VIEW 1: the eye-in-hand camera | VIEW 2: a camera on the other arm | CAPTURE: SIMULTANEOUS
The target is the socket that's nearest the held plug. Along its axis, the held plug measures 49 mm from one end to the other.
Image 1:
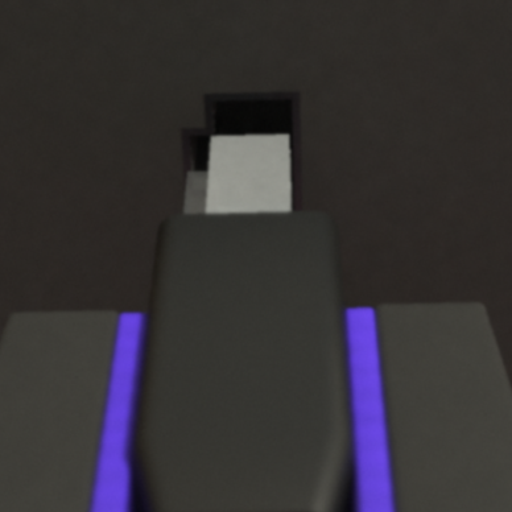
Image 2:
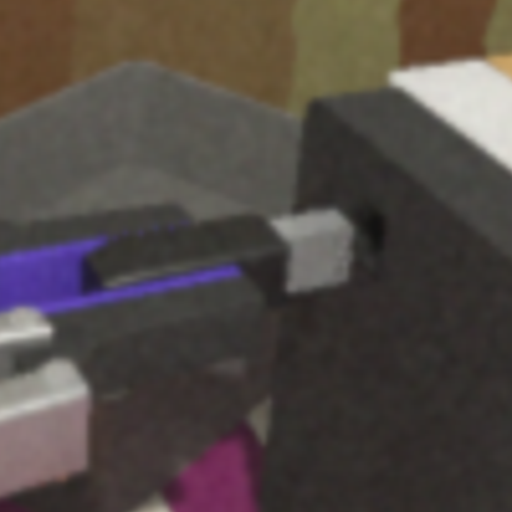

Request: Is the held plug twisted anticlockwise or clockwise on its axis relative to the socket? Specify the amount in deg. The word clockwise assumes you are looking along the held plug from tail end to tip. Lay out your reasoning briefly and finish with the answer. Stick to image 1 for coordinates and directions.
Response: Across its tip, its midline runs from [202, 195] to [302, 193]
Matched to the socket, that would run from [202, 195] to [302, 193]
So it's rolled about 0°
Final answer: 0 deg
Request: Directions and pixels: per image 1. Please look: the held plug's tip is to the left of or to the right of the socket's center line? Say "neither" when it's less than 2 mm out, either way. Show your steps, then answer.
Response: Tip at [252, 194], socket at [254, 161]
Gap along the axis ≈ 6.2 mm
Pushed straight in, it lands at [253, 161]
Its miss has a component of 1.3 px to the left
Scale that way ≈ 11.06 px/mm
Offset = 1.3 / 11.06 = 0.1 mm
Final answer: neither
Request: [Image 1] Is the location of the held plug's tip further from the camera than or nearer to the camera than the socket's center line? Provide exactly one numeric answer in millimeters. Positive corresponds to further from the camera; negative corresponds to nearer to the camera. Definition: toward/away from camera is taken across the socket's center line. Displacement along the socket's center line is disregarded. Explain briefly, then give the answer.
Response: Image 1: tip at [252, 194], socket at [254, 161]
Image 2: tip at [342, 244], socket at [370, 239]
Let g be the gap along the axis, d the offset away from image 1's camera, and s the offset to the right in image 1
s ≈ -0.1 mm
In image 1 it looks 2.9 mm out along the axis: 0.46 g + 0.89 d = 2.9
In image 2 it looks 5.4 mm out along the axis: 0.86 g + 0.32 d - 0.4 s = 5.4
Solving: g = 6.2 mm, d = 0.0 mm
Final answer: 0.0
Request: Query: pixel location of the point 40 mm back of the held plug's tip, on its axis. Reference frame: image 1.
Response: [246, 484]
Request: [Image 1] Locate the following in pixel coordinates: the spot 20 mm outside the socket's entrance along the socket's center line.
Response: [252, 276]
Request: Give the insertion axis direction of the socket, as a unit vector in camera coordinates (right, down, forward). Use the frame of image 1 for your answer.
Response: [-0.01, -0.58, 0.81]
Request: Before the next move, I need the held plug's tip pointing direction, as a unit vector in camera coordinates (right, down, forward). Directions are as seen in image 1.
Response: [-0.01, -0.59, 0.81]
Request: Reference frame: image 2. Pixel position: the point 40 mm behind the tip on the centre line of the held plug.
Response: [143, 284]
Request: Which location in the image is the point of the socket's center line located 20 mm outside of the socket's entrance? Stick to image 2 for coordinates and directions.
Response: [277, 257]
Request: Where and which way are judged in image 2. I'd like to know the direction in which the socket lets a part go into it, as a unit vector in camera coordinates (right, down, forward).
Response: [0.86, -0.17, 0.47]
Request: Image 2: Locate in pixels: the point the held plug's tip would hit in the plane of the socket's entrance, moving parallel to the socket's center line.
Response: [370, 238]
